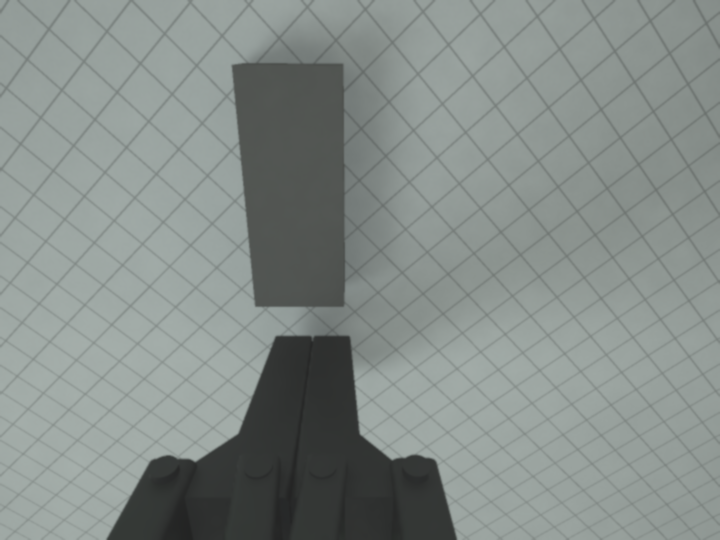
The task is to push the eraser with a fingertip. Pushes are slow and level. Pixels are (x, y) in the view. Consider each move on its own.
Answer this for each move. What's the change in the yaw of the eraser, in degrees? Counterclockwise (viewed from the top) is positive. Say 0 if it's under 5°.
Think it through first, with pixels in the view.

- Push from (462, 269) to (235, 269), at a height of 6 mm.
Center of mass: (296, 191)
Looking along the push, its line passes 18 mm left of the center of mass.
Pushing on the left turns it clockwise.
Answer: -57

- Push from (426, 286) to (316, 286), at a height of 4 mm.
Center of mass: (296, 191)
Looking along the push, its line passes 23 mm left of the center of mass.
Pushing on the left turns it clockwise.
Answer: -28
